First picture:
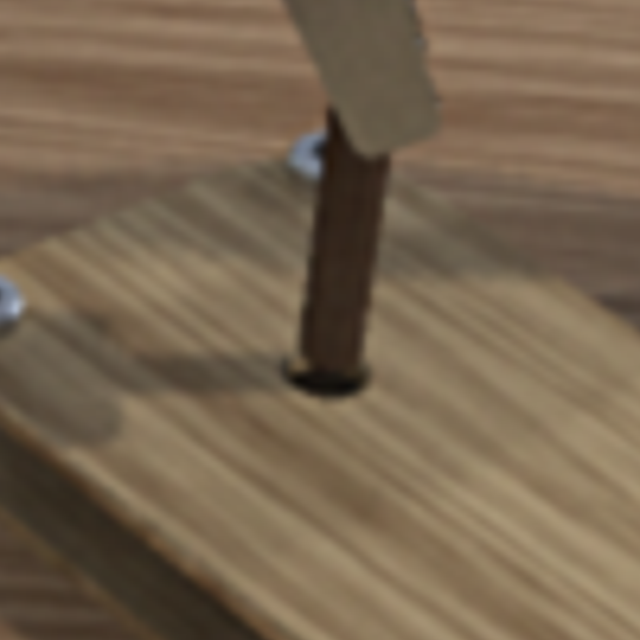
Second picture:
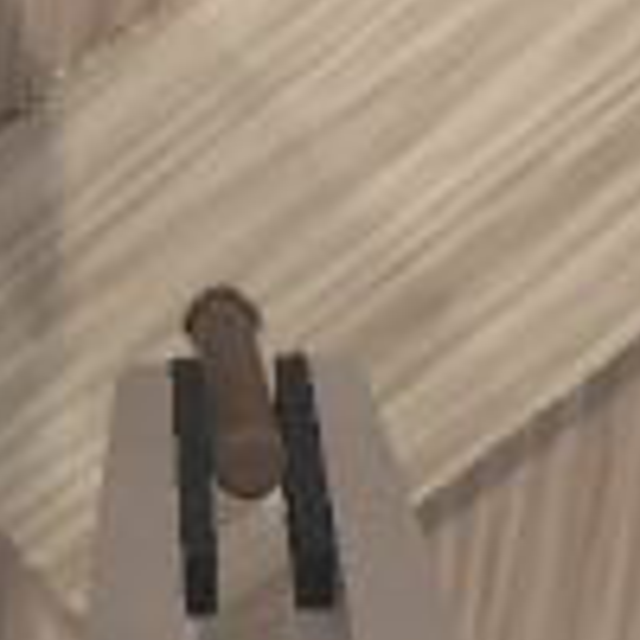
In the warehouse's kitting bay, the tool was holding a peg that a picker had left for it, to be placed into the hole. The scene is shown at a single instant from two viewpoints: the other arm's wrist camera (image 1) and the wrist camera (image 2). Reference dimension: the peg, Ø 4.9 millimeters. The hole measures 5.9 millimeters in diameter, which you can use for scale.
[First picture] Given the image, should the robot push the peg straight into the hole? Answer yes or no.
Yes. It's lined up and straight, so push it straight in.
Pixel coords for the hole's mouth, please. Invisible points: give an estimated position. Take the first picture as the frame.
(326, 372)
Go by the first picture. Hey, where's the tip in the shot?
(329, 358)
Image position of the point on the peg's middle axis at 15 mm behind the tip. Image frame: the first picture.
(352, 185)
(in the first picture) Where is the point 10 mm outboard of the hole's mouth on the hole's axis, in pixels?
(342, 259)
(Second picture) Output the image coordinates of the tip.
(223, 329)
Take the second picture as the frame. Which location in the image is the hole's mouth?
(222, 326)
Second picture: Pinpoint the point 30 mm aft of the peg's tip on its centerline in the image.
(245, 442)
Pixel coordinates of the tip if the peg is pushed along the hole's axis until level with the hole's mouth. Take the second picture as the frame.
(222, 326)
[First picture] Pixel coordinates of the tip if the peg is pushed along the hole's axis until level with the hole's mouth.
(327, 371)
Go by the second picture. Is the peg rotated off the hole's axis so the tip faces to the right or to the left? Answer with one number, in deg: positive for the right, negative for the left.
0
